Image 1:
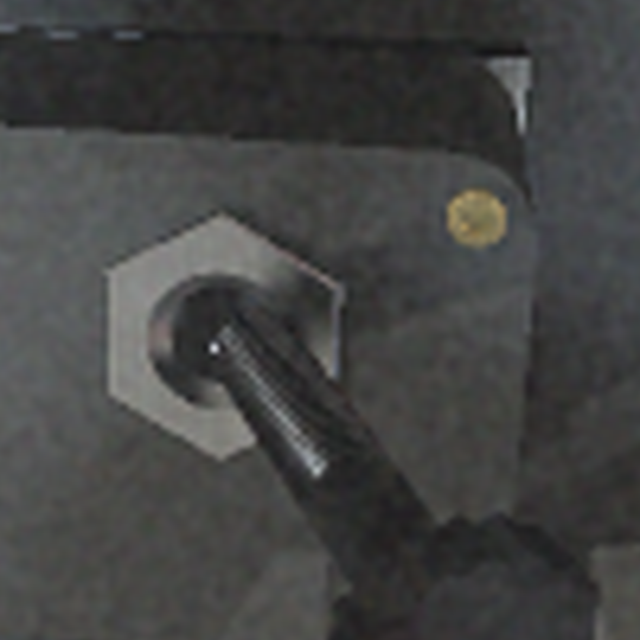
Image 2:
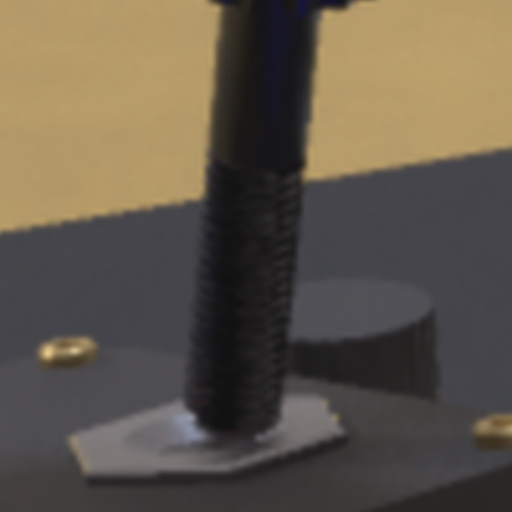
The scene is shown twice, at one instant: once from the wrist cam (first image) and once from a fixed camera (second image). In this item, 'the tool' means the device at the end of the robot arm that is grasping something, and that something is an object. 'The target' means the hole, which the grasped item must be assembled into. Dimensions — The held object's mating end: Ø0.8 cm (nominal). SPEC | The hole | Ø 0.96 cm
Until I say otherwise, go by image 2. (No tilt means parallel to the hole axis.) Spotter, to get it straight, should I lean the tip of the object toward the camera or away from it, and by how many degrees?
Toward the camera, 21°

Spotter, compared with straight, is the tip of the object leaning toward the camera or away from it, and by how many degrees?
Away from the camera, 21°

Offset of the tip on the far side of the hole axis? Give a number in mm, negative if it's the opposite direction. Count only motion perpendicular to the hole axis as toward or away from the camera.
-2.0

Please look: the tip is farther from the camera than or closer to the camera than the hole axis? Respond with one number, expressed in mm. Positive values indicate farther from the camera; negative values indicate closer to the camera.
-2.0

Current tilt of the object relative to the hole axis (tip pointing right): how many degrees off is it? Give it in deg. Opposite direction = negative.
-11
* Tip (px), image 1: (251, 346)
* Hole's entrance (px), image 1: (220, 343)
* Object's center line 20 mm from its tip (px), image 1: (331, 463)
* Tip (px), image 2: (231, 413)
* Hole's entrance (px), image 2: (205, 431)
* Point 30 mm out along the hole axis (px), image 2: (154, 66)
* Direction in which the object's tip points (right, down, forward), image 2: [0.01, 0.83, 0.56]
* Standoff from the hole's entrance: 1.6 mm
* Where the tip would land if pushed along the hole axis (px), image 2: (234, 433)
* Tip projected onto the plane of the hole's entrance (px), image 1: (253, 338)

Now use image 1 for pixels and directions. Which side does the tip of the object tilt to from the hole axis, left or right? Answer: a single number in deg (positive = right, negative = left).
-24

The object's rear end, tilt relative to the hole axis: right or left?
Right

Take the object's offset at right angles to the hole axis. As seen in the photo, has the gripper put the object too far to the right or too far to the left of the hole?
It has put it too far to the right.
